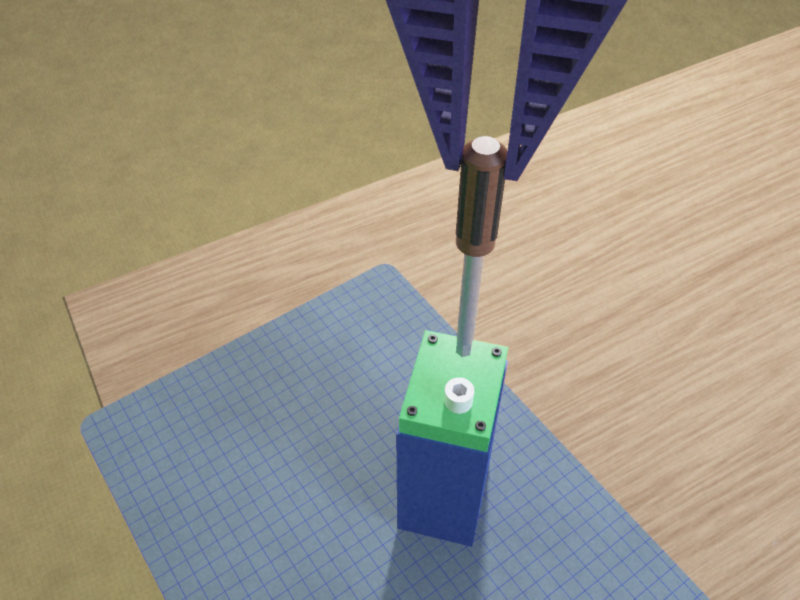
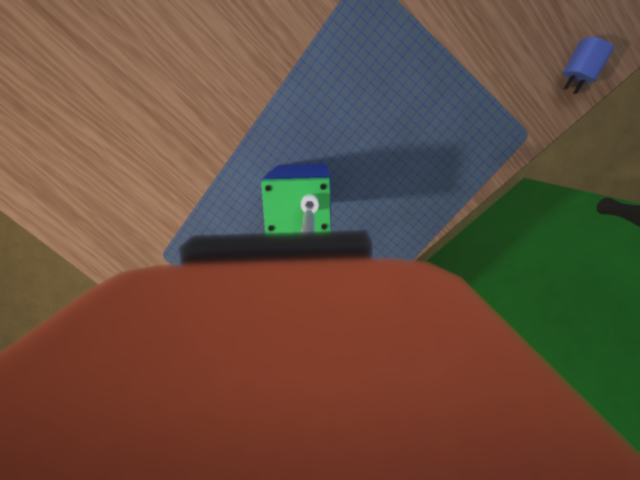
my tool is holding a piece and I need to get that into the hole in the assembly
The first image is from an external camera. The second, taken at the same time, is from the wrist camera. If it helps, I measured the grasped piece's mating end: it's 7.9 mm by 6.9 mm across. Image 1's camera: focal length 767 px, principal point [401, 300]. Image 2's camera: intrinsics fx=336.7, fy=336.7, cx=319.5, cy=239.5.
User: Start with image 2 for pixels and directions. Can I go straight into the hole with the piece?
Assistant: Yes. It's lined up and straight, so push it straight in.
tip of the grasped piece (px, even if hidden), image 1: [463, 351]
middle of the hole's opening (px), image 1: [459, 389]
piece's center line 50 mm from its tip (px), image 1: [471, 281]
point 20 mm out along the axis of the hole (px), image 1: [462, 366]
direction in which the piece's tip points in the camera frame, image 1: [0.00, 0.63, 0.77]
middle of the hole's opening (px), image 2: [309, 205]
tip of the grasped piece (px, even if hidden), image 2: [308, 214]
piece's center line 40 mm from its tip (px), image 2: [308, 229]
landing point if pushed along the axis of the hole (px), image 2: [309, 205]
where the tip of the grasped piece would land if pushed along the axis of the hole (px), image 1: [459, 389]
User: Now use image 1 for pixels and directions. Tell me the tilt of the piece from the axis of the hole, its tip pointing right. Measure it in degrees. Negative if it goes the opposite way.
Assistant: 0
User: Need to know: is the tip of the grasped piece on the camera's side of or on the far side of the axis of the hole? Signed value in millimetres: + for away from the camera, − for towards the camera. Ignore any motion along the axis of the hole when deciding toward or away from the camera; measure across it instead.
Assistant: 0.0
